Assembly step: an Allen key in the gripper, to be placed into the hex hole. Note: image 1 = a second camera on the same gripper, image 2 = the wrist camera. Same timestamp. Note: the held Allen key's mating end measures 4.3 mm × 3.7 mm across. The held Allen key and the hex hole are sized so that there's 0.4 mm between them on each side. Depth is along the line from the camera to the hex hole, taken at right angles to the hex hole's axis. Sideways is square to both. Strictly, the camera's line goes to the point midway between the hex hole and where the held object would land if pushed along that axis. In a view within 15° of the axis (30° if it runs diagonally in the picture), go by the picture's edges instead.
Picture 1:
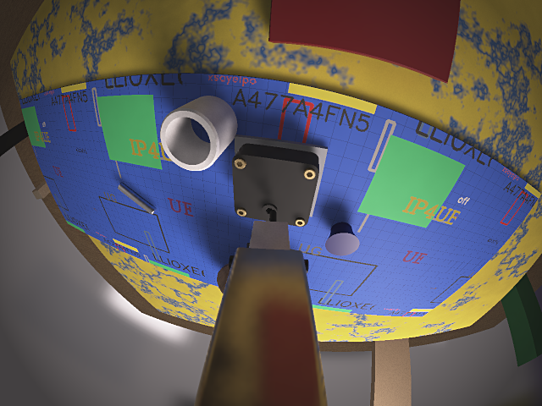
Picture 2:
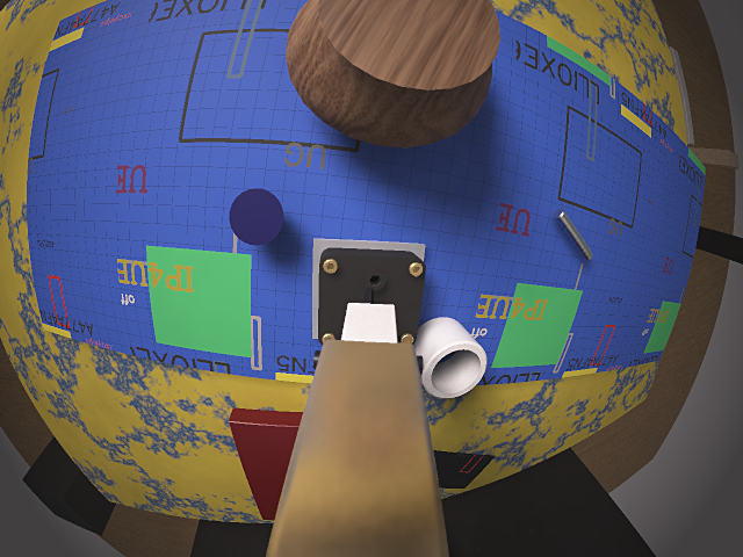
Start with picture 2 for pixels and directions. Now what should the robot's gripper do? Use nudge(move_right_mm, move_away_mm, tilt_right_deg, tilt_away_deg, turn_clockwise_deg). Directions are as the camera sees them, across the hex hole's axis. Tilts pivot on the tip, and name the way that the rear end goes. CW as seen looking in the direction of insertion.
nudge(4.5, -1.9, 12, -7, 2)
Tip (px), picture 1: [273, 212]
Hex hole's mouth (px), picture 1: [269, 211]
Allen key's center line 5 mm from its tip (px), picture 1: [273, 216]
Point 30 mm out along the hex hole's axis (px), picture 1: [259, 245]
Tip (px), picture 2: [369, 290]
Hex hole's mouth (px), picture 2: [375, 280]
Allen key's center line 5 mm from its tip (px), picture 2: [369, 296]
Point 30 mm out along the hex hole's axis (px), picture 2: [386, 304]
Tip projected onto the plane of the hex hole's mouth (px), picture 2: [368, 287]
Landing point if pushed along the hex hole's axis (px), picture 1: [274, 207]
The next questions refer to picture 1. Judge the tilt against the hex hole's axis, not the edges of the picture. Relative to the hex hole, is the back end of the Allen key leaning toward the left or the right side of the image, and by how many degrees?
Toward the right side, 6 degrees
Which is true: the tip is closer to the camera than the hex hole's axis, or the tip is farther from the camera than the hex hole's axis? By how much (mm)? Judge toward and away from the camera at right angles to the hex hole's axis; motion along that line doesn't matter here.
4.1 mm closer
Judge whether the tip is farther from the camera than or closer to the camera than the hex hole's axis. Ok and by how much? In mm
4.1 mm closer
